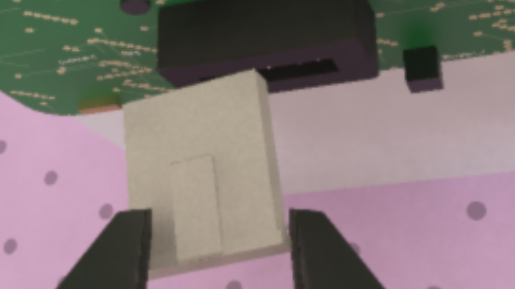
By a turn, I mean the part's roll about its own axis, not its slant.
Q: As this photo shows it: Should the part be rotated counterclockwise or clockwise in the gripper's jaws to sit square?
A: clockwise
